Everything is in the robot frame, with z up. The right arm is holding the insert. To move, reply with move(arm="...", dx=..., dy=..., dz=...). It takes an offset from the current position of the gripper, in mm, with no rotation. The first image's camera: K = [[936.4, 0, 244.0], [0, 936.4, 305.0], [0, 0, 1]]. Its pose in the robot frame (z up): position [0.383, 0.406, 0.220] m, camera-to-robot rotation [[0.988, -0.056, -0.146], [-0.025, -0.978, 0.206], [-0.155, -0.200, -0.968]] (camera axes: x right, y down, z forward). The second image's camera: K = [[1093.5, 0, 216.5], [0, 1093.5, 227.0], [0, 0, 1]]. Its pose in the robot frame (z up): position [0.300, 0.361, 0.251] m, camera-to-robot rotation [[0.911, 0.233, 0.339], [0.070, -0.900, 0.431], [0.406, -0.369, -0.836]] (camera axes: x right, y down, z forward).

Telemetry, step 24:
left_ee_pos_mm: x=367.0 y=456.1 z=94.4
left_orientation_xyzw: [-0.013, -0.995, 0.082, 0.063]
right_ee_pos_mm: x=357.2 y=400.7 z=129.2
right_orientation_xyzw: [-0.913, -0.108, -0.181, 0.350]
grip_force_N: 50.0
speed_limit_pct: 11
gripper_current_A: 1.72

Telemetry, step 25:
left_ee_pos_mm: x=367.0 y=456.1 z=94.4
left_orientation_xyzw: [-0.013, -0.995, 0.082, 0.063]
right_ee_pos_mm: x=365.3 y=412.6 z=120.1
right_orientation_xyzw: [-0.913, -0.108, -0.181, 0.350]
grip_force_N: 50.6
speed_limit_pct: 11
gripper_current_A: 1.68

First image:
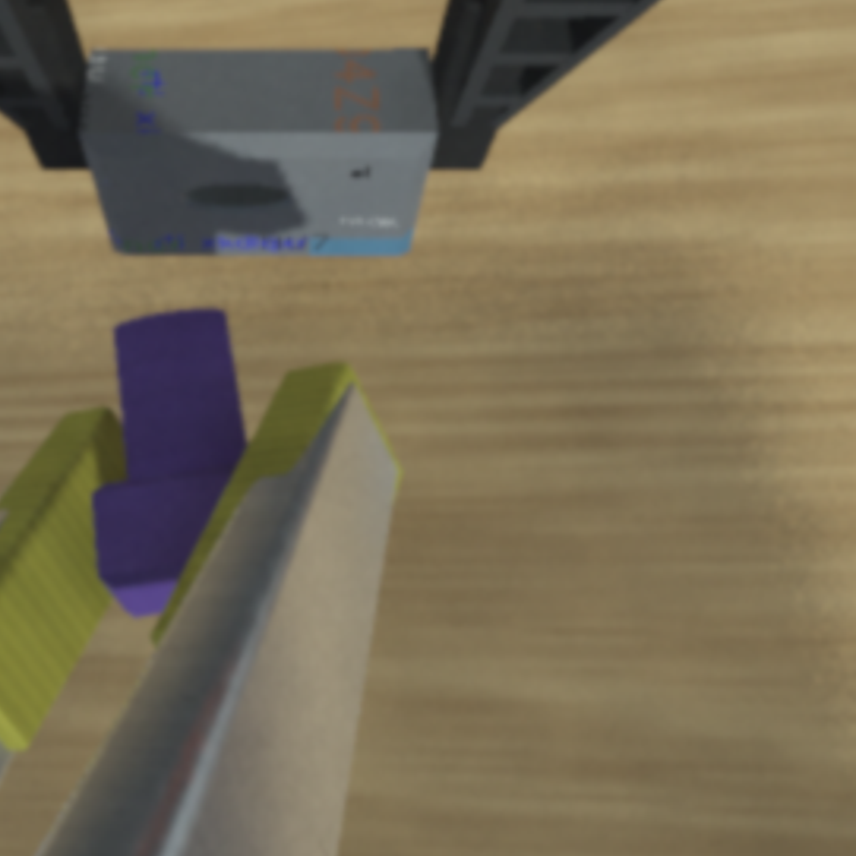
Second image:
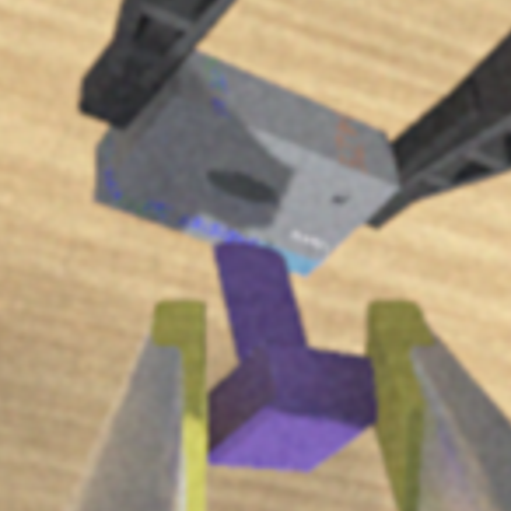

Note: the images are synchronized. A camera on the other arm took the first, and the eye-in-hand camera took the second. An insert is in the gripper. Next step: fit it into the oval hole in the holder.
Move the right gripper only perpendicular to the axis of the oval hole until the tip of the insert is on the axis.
move(arm="right", dx=5.4, dy=-3.0, dz=-10.0)
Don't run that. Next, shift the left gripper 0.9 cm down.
move(arm="left", dx=0.0, dy=0.0, dz=-9.0)
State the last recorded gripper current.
1.68 A
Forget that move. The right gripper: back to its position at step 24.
move(arm="right", dx=-8.1, dy=-11.9, dz=9.1)
